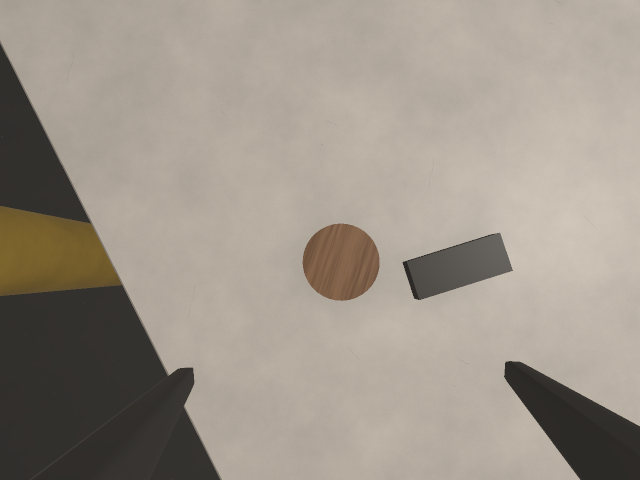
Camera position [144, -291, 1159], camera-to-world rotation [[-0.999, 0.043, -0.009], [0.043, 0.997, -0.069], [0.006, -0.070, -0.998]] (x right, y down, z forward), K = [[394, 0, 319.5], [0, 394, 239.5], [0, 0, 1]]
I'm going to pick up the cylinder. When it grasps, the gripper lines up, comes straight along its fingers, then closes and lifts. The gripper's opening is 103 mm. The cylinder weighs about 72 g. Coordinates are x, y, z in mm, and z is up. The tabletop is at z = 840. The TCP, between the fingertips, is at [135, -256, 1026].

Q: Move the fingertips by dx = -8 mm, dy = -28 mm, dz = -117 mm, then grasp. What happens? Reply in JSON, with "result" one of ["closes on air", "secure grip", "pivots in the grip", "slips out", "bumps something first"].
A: {"result": "closes on air"}
